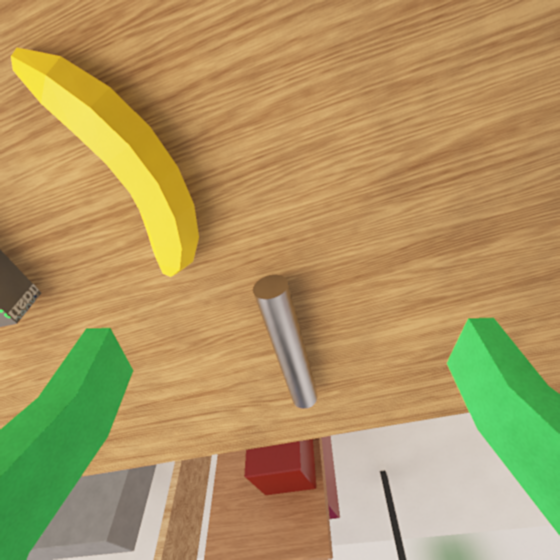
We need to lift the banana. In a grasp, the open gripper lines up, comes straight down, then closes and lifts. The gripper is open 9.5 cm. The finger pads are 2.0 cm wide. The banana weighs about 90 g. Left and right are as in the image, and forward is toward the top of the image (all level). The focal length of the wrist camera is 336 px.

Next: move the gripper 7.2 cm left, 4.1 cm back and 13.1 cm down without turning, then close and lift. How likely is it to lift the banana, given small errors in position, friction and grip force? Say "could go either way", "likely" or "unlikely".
could go either way

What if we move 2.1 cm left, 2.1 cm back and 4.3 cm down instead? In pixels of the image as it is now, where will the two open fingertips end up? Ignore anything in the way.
(124, 300) and (348, 294)
